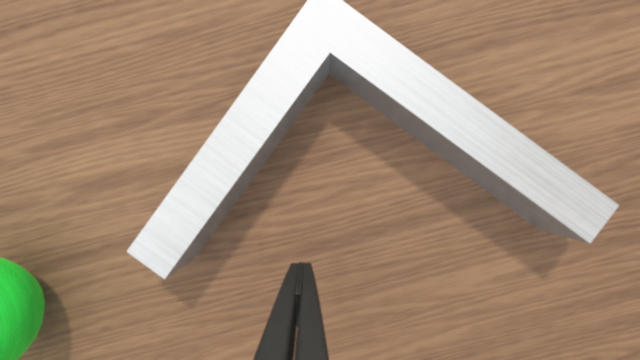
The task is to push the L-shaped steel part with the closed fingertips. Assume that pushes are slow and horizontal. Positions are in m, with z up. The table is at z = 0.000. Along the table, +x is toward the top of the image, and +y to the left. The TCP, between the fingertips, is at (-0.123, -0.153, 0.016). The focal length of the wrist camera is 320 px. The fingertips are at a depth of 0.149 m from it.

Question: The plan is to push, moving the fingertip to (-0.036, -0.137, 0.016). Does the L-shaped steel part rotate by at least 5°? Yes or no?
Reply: Yes

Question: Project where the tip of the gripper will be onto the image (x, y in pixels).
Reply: (266, 89)

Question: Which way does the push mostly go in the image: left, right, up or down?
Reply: up

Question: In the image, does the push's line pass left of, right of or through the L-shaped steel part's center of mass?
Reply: Left of it

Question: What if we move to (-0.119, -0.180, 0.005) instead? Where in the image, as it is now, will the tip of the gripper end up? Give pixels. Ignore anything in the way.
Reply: (357, 263)
